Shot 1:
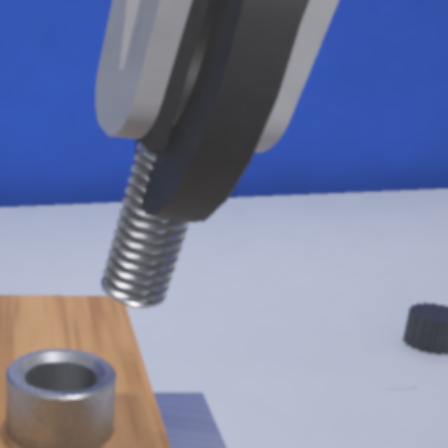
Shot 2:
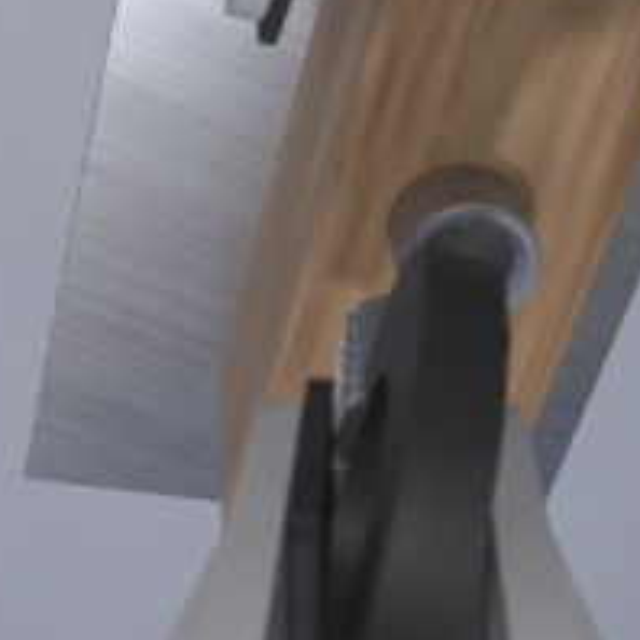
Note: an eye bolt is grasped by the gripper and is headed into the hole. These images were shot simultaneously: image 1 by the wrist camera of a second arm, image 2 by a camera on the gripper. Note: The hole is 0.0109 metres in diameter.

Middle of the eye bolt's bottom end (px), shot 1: [132, 291]
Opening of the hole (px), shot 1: [61, 370]
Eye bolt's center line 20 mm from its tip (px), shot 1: [170, 163]
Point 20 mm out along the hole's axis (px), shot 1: [64, 241]
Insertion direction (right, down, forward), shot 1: [-0.02, 0.91, 0.40]
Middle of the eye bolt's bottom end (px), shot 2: [389, 335]
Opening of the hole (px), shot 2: [470, 268]
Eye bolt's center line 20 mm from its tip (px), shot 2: [387, 432]
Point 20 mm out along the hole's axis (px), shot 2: [506, 382]
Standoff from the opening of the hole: 11.7 mm
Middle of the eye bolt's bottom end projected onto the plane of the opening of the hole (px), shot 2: [376, 272]
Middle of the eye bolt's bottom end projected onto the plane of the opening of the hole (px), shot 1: [127, 363]
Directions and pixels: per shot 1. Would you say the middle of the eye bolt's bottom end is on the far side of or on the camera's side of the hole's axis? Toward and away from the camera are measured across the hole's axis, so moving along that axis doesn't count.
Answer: Far side
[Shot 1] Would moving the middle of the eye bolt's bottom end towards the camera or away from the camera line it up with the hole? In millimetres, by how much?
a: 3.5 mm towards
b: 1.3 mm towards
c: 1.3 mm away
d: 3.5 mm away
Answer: a
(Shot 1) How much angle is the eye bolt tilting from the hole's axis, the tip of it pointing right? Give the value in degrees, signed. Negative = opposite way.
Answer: -11
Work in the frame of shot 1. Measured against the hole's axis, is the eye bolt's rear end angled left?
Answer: No
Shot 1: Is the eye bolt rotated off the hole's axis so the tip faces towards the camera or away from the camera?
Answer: Away
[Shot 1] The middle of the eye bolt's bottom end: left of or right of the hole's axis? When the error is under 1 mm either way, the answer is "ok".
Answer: Right
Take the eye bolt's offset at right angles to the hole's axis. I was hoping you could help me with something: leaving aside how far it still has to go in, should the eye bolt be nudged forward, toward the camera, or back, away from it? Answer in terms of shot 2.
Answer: back
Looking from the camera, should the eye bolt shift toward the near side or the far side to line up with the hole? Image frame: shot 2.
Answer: Far side
